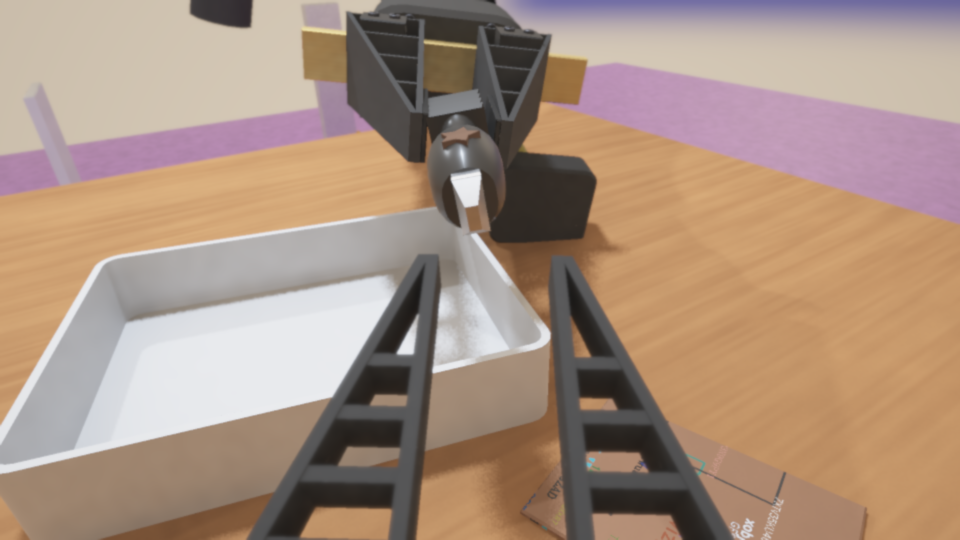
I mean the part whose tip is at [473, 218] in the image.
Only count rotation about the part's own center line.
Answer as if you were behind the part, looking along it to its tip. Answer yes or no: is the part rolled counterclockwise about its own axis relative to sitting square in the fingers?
no

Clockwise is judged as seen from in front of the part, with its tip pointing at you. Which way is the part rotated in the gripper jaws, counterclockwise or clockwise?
counterclockwise
